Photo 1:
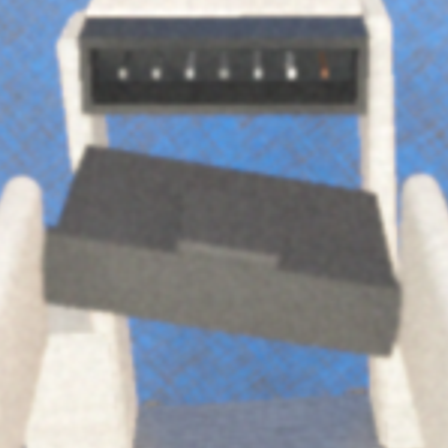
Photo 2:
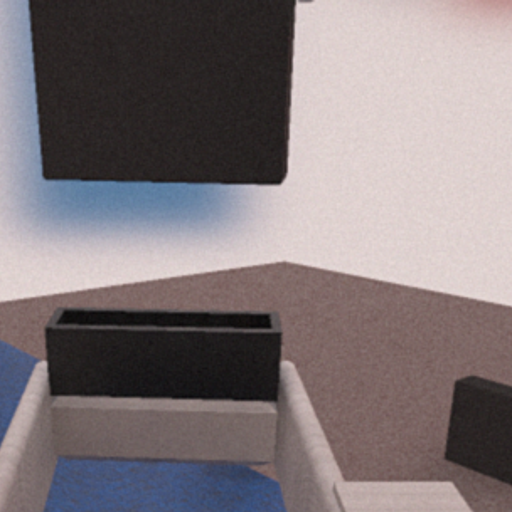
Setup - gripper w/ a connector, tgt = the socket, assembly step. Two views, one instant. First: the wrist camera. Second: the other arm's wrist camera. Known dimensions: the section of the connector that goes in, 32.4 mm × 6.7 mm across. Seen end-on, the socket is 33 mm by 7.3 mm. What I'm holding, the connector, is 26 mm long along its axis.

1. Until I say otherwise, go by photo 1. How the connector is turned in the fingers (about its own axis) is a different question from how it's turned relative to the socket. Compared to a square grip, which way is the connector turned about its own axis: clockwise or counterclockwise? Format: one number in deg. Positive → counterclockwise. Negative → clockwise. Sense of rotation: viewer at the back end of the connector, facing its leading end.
-10
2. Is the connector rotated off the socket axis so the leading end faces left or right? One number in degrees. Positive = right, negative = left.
1
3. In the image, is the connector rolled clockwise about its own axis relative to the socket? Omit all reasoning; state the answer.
Yes
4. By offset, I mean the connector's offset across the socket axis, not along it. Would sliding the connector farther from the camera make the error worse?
Yes
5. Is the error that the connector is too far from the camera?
Yes
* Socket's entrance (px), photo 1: (223, 77)
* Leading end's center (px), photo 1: (226, 195)
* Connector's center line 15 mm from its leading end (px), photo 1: (223, 249)
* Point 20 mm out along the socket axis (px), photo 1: (222, 129)
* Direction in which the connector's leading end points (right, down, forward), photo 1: [0.02, -0.39, 0.92]
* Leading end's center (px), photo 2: (164, 179)
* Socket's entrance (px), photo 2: (164, 319)
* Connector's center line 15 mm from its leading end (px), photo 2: (162, 57)
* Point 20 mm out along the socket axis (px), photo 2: (164, 188)
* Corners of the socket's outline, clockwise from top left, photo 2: (64, 309), (269, 313), (272, 329), (55, 324)
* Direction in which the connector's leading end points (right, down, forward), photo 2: [0.02, 0.91, 0.42]
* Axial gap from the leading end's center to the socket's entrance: 22 mm
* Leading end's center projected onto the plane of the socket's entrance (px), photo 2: (164, 334)
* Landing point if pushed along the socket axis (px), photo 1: (227, 129)
